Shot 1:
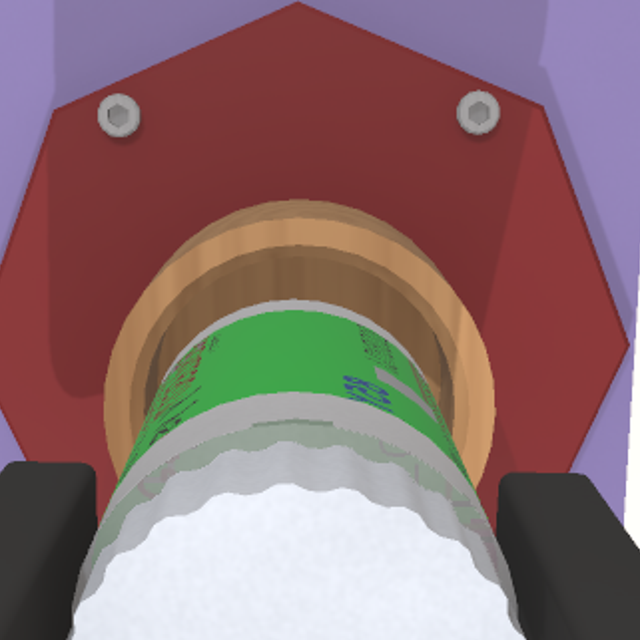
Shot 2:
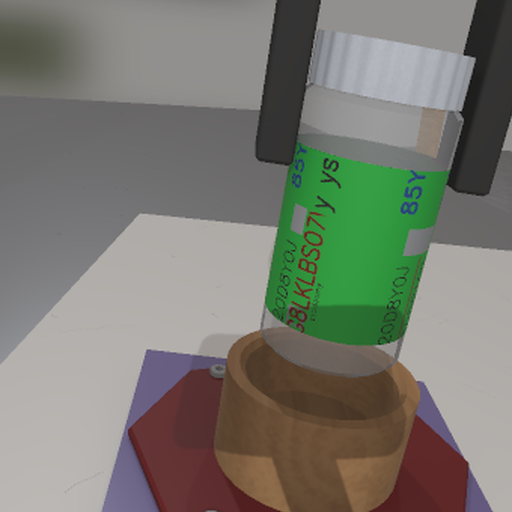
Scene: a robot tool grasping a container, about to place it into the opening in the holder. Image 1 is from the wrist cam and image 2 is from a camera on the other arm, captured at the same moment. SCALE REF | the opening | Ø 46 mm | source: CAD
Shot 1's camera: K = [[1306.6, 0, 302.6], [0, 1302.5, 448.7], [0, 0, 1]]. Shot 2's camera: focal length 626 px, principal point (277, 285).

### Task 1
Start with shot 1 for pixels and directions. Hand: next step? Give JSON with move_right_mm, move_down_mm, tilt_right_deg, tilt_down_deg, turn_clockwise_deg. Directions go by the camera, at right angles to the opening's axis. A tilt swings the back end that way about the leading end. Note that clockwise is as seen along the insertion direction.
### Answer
{"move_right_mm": 0.7, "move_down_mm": -1.1, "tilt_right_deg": 0, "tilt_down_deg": 0, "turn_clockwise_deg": 0}
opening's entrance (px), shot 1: (299, 415)
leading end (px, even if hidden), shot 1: (294, 439)
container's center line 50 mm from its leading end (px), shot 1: (294, 568)
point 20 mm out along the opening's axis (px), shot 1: (299, 452)
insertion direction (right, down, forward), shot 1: [0.00, -0.27, 0.96]
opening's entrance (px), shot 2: (323, 370)
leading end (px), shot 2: (328, 343)
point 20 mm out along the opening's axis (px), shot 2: (337, 309)
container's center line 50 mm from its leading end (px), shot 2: (366, 173)
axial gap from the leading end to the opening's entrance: 9.5 mm
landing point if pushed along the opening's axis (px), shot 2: (321, 372)
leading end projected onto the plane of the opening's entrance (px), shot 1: (294, 422)
